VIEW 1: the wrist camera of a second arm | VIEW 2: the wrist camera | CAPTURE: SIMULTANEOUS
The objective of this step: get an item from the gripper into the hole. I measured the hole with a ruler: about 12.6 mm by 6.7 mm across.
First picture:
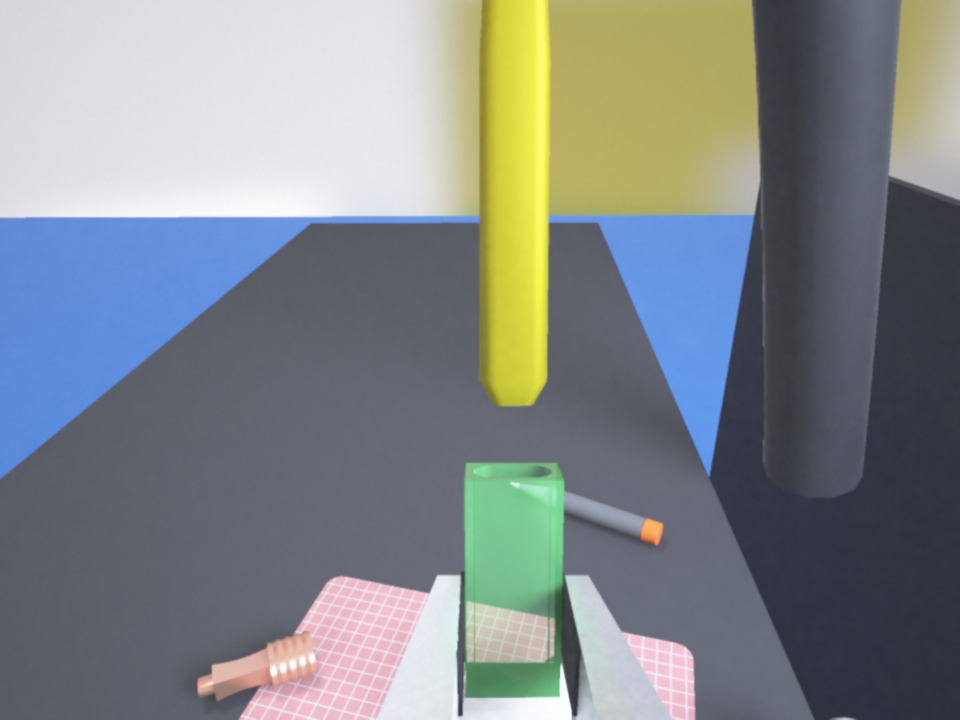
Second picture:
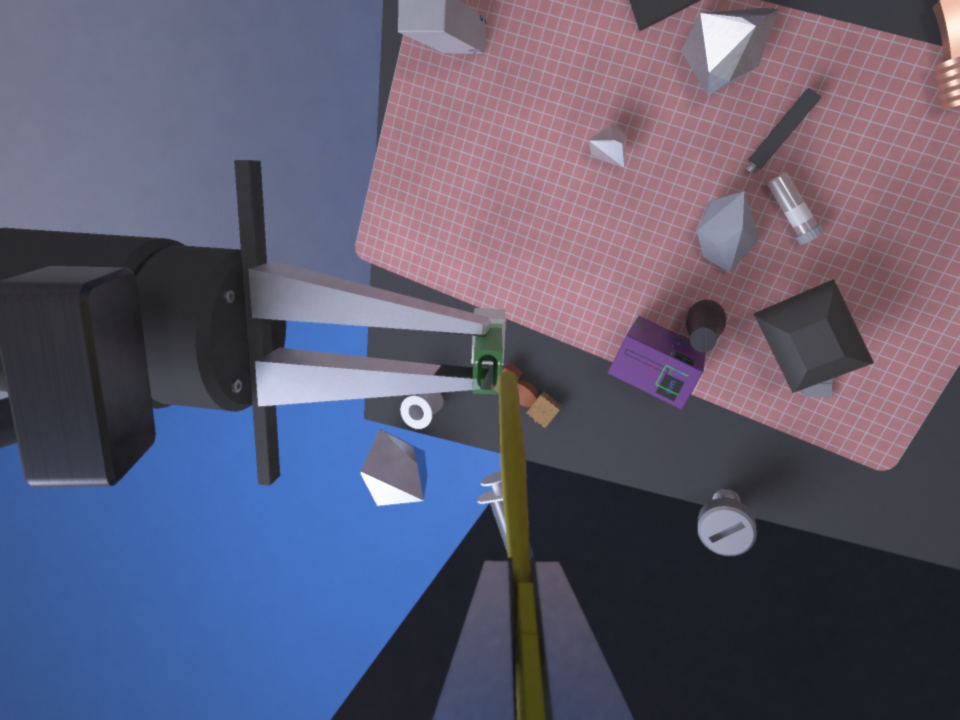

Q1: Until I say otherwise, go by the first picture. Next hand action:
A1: Roll the item 2° clockwise, as seen from its rear end. Move the item 6.6 mm nearer to the camera. Then push it straight in.

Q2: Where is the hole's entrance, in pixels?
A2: (512, 471)

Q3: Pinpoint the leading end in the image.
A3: (513, 403)

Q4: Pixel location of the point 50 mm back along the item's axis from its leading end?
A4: (514, 97)

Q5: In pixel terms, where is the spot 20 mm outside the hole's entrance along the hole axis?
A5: (513, 347)

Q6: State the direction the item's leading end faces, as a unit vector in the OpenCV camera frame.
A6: [0.00, 0.99, 0.12]

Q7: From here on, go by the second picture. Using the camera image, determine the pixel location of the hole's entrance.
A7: (487, 372)

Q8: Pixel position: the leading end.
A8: (507, 384)

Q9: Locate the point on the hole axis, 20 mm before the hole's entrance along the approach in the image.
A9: (486, 393)

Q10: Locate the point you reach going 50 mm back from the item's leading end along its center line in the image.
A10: (512, 453)

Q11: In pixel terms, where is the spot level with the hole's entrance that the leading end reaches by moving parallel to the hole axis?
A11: (507, 374)

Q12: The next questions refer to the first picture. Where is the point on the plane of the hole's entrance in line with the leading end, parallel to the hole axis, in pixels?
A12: (512, 459)
